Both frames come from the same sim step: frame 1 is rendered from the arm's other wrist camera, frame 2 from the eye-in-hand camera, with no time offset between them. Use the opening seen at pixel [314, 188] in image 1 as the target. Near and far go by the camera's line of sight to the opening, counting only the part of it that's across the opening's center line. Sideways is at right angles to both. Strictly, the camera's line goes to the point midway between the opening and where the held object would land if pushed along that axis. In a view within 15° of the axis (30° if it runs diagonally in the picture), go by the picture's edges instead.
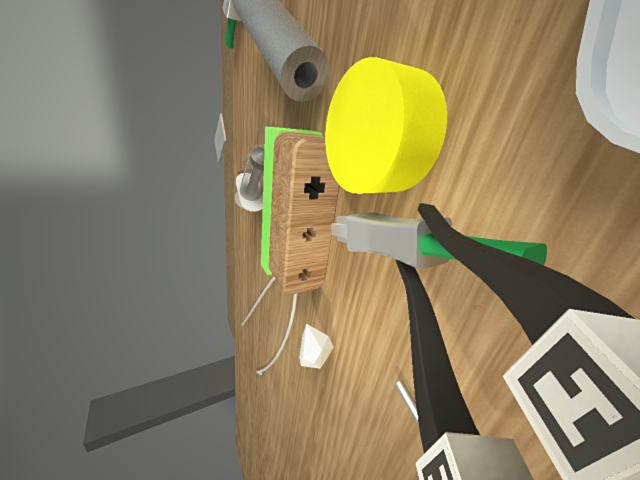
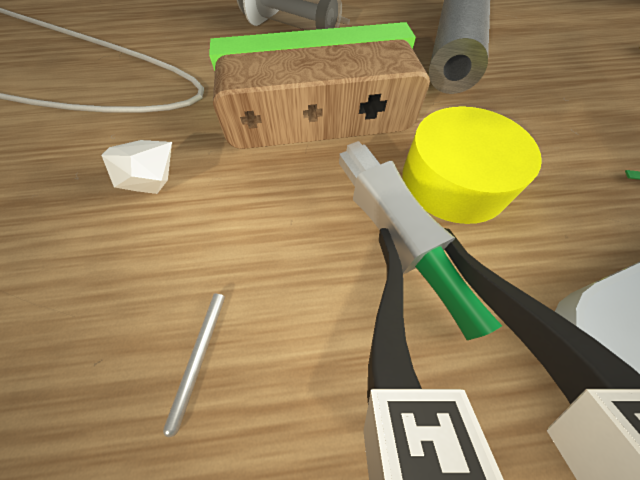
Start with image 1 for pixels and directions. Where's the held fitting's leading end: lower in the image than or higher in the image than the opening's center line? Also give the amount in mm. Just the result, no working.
lower, 10.3 mm
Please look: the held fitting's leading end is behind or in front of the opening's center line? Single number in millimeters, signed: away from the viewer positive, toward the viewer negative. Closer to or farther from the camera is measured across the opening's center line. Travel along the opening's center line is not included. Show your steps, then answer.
Image 1: tip at (340, 227), opening at (314, 188)
Image 2: tip at (351, 153), opening at (372, 107)
Let g be the gap along the axis, d the offset away from image 1's camera, and s the offset downward in image 1
s ≈ 10.3 mm
In image 1 it looks 23.1 mm out along the axis: 0.54 g + 0.84 d - 0.05 s = 23.1
In image 2 it looks -16.2 mm across the axis (right is positive): -0.85 d - 0.52 s = -16.2
Solving: g = 23.9 mm, d = 12.8 mm
Answer: 12.8
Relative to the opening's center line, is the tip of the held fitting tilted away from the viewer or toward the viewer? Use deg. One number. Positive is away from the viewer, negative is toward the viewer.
8
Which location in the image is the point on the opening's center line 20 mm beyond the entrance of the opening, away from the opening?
(332, 198)
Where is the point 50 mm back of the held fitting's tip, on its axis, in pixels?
(415, 239)
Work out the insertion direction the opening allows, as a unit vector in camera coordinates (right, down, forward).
[-0.48, -0.43, 0.77]
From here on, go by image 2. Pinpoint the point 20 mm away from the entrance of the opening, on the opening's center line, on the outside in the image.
(383, 134)
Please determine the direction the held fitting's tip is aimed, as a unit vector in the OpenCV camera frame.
[-0.45, -0.80, 0.41]
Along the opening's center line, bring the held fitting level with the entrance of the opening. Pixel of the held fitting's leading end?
(341, 120)
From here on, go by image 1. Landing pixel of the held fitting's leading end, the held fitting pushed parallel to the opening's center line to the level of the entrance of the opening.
(319, 212)
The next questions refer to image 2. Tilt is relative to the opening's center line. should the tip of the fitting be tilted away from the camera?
yes
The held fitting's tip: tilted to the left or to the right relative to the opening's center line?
left
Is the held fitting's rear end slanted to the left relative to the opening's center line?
no
